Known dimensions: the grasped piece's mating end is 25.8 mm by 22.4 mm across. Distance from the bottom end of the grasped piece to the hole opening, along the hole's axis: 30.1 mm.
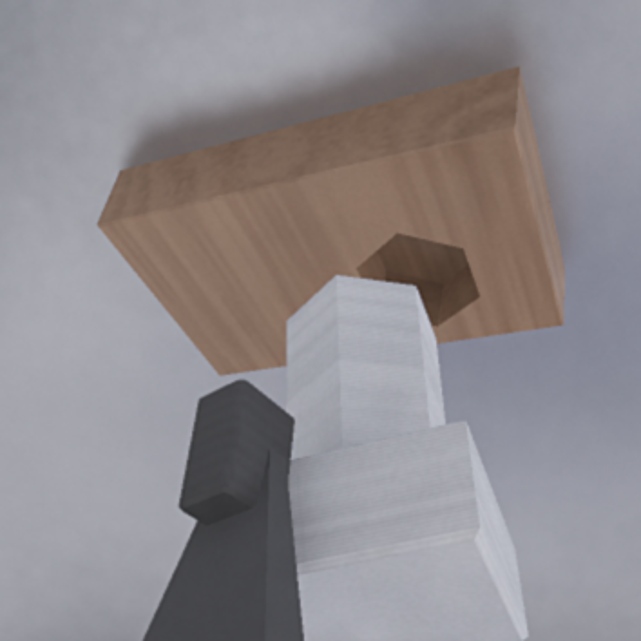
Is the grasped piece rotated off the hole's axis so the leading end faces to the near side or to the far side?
far side
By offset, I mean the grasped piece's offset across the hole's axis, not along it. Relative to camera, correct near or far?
Far
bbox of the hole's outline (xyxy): [358, 234, 478, 325]
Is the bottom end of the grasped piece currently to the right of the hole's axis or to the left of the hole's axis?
left
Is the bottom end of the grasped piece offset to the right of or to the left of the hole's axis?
left
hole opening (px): (418, 282)
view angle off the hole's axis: 45°
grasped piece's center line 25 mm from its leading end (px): (369, 443)
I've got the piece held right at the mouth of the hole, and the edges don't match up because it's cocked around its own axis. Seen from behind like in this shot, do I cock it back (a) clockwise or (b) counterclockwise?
b
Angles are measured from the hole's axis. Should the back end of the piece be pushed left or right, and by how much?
Left, 10°
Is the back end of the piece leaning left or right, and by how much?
Right, 10°
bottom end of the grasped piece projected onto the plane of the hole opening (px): (384, 205)
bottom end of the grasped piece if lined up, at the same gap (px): (402, 396)
